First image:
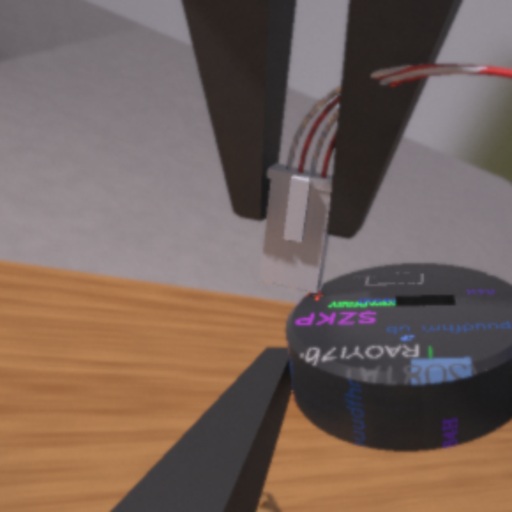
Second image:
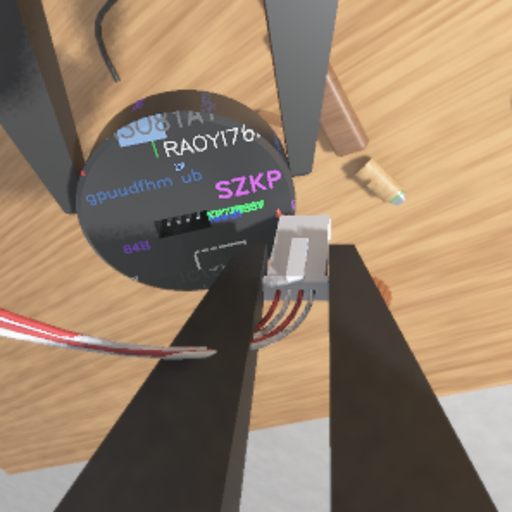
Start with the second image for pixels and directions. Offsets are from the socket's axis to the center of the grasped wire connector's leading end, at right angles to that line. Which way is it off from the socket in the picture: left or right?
Right
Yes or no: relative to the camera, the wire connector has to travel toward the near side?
Yes
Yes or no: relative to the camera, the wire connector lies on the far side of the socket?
Yes
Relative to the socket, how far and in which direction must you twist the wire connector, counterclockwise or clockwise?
Twist it 5° counterclockwise.
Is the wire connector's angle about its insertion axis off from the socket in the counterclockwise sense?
No.
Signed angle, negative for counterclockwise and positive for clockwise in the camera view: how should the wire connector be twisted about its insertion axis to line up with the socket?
-5°
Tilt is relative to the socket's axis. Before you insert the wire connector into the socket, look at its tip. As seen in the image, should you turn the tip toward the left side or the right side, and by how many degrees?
The left side, 13 degrees
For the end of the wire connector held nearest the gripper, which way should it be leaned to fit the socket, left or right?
right
